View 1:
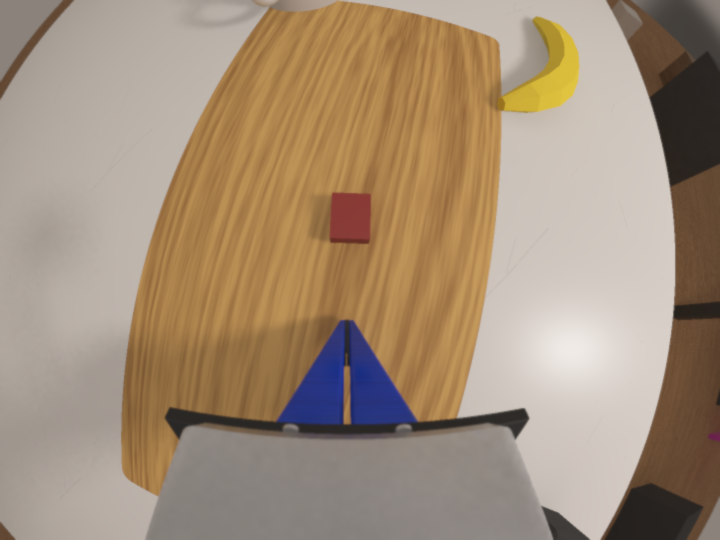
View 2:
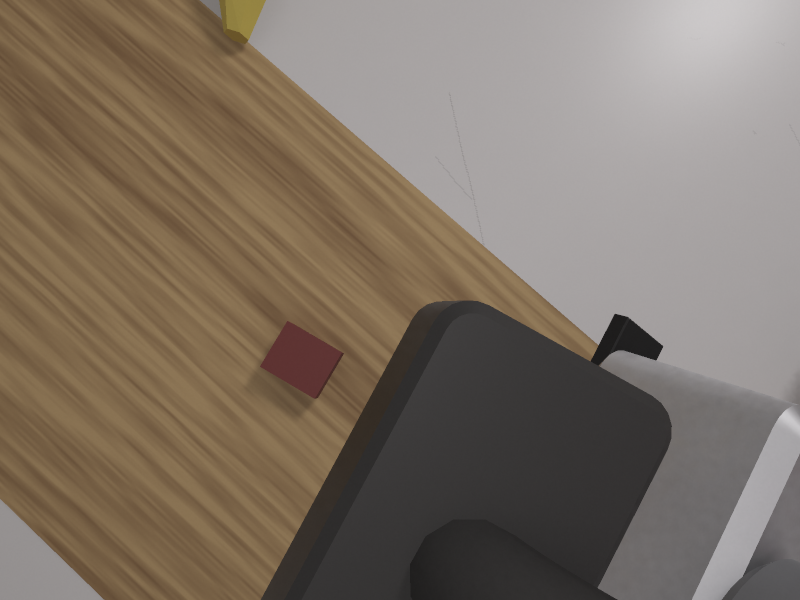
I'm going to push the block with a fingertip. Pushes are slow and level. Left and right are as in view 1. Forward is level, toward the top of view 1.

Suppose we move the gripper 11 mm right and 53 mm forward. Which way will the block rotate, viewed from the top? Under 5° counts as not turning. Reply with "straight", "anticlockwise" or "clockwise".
anticlockwise

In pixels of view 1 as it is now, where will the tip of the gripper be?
(367, 223)

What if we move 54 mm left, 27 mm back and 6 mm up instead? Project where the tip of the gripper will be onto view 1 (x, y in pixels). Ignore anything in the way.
(242, 374)
